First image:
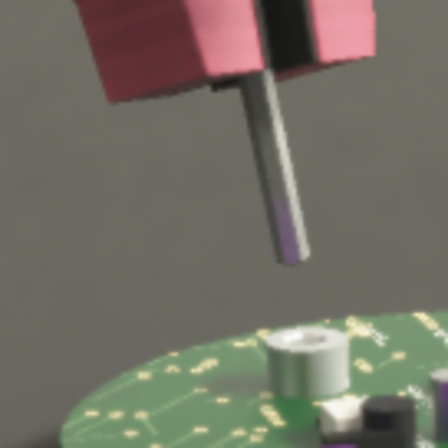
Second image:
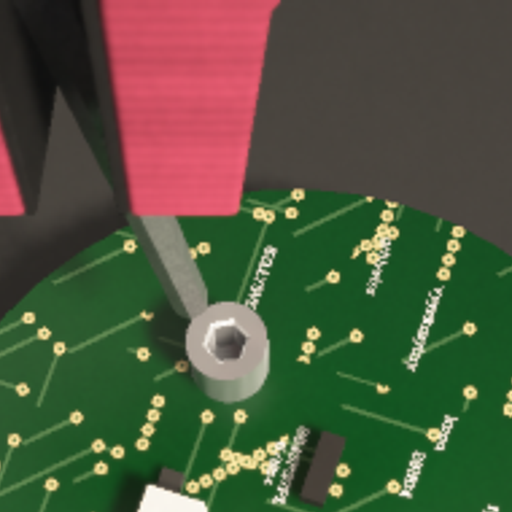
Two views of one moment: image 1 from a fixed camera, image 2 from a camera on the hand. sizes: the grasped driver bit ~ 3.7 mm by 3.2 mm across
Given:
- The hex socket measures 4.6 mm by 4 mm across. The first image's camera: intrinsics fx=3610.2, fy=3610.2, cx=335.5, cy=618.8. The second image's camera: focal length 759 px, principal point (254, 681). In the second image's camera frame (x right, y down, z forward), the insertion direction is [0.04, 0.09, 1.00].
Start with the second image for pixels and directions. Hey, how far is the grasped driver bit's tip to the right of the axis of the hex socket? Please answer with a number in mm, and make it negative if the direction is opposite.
-2.8
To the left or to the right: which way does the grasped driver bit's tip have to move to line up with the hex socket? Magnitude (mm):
2.8 mm right
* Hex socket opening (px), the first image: (306, 339)
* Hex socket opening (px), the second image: (226, 340)
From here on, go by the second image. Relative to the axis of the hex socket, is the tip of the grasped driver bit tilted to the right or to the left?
Right
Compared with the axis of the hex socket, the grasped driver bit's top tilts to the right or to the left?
Left
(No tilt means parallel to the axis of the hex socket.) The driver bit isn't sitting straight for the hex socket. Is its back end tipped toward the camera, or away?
Away
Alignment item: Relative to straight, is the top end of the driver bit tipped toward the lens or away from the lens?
The top end is tipped 4.4° away from the lens.
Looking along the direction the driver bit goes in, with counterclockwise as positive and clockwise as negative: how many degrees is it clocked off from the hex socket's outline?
19.1°
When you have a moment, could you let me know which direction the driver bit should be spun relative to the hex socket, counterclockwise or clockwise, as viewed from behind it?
Clockwise
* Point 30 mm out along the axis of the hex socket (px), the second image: (194, 121)
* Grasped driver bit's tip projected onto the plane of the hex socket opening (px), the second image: (203, 355)
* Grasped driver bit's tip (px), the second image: (192, 304)
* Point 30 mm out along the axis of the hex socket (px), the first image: (299, 74)
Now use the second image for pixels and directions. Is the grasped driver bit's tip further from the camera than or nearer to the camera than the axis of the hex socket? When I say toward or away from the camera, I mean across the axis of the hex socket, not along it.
Nearer
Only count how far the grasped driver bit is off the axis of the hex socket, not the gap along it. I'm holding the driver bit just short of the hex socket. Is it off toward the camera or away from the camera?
It's off toward the camera.
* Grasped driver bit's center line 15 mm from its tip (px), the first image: (266, 131)
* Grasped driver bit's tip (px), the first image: (293, 260)
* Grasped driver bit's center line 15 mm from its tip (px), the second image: (138, 189)
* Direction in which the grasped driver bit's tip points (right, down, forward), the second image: [0.21, 0.13, 0.97]
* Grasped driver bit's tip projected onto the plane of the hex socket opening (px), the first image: (295, 346)
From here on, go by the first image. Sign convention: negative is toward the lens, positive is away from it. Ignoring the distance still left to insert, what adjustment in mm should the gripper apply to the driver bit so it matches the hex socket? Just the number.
2.8
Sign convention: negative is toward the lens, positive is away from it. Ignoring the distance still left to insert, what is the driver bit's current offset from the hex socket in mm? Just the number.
-2.8
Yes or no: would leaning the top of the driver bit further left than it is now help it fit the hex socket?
no
